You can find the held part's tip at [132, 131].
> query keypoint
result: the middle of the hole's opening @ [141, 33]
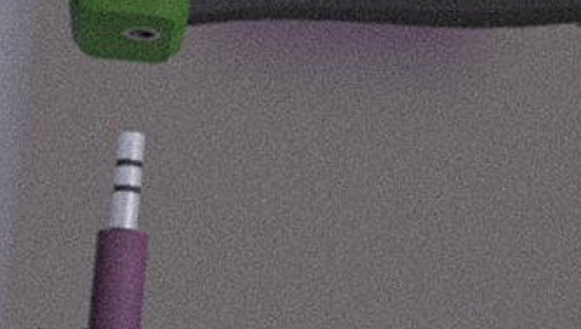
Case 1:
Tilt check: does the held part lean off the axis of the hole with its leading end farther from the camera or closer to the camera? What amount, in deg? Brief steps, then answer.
If it were straight, the held part would be seen about 77° from end-on
It's seen about 77° from end-on
Its rear end leans 77 - 77 = 0°
Answer: 0 degrees
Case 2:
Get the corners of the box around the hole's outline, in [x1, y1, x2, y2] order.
[128, 29, 154, 37]
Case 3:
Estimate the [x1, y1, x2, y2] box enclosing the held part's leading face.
[123, 128, 141, 133]
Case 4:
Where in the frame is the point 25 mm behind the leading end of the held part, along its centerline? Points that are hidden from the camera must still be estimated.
[115, 316]
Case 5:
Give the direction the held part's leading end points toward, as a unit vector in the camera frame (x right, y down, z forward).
[0.09, -0.97, 0.23]
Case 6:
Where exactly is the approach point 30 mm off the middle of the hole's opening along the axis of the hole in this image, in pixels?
[121, 247]
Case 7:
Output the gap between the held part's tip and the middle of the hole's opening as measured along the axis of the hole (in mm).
14.3 mm
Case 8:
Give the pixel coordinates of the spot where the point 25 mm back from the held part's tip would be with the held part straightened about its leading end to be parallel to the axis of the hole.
[115, 316]
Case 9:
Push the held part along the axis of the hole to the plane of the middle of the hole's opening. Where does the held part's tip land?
[141, 30]
